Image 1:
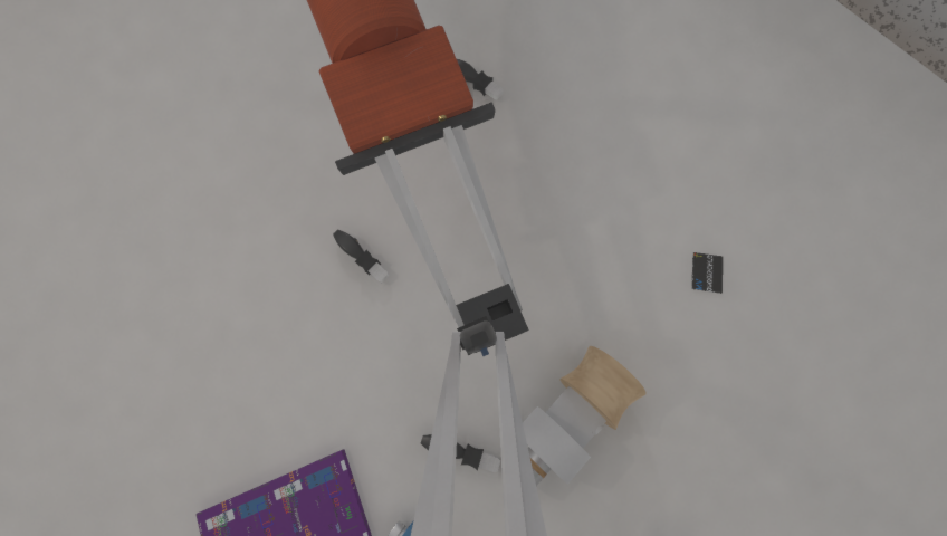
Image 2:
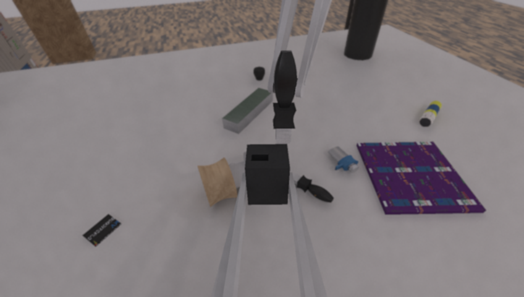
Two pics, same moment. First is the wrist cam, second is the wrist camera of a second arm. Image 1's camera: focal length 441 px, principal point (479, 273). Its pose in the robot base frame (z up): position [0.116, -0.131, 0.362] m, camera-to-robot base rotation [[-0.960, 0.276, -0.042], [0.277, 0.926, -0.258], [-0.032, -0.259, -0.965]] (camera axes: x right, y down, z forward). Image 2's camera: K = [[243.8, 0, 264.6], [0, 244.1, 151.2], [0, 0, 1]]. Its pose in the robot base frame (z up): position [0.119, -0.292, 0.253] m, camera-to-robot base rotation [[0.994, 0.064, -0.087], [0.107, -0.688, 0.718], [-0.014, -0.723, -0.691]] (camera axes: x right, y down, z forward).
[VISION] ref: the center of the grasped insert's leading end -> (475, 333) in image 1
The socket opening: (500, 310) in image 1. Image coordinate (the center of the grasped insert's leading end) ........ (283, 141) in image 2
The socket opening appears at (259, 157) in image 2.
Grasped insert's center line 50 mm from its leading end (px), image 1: (478, 337)
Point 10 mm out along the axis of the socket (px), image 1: (500, 308)
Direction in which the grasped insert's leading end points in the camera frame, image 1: [-0.03, 0.11, 0.99]
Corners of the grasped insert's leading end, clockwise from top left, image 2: (276, 140), (288, 140), (289, 143), (277, 143)
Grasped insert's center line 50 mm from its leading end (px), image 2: (285, 70)
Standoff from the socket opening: 8.1 mm
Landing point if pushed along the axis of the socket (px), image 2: (282, 150)
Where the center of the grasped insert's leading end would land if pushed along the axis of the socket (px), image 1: (476, 334)
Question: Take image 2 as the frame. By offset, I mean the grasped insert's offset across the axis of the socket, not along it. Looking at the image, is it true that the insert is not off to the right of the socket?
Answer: No
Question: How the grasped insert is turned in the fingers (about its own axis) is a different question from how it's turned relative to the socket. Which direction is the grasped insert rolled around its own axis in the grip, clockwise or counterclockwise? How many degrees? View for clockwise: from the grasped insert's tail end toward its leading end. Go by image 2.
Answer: Counterclockwise, 23°
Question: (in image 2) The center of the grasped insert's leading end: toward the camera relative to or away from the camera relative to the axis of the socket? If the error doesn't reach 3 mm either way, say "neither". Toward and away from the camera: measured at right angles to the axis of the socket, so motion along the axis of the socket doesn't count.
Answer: Away
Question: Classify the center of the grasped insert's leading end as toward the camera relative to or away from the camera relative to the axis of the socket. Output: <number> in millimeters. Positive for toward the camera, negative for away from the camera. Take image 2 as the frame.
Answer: -7.4
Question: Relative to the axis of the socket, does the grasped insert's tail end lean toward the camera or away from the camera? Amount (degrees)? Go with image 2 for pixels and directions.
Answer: Away, 5°
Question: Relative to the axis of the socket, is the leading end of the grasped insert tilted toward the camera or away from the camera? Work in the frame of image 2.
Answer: Toward
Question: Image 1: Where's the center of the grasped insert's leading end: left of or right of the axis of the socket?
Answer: Left
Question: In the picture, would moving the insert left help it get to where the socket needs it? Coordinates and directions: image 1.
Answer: No
